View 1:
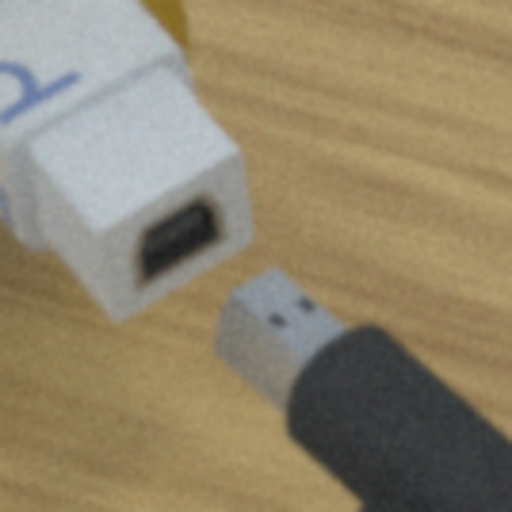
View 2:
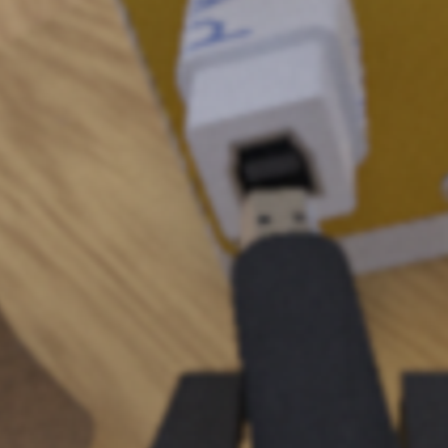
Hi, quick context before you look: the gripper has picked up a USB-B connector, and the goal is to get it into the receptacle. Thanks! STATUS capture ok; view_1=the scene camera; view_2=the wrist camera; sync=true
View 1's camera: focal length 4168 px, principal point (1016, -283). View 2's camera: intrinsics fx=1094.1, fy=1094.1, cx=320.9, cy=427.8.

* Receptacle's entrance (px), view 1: (177, 237)
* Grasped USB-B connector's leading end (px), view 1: (248, 305)
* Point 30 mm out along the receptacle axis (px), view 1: (352, 446)
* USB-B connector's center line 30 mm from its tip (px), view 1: (461, 493)
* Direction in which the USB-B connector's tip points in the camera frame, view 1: [-0.74, -0.52, 0.43]
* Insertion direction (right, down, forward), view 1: [-0.64, -0.59, 0.49]
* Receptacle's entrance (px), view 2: (272, 170)
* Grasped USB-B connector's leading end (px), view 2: (277, 220)
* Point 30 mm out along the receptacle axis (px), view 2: (266, 338)
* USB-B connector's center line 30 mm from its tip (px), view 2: (313, 401)
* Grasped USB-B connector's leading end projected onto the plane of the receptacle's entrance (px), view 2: (278, 165)
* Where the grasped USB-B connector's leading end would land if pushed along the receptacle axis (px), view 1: (185, 230)

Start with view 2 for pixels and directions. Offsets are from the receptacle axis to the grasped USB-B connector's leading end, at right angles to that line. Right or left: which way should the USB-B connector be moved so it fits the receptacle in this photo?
left

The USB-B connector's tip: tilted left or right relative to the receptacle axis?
Left

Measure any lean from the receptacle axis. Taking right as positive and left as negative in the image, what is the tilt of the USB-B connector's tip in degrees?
-7°

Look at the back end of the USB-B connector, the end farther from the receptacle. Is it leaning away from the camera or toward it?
Toward it

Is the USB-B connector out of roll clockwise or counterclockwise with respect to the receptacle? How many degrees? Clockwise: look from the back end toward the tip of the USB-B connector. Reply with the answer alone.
Clockwise, 15°

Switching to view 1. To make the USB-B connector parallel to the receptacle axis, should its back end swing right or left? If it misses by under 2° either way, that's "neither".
Left

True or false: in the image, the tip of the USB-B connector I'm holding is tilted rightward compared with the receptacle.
False
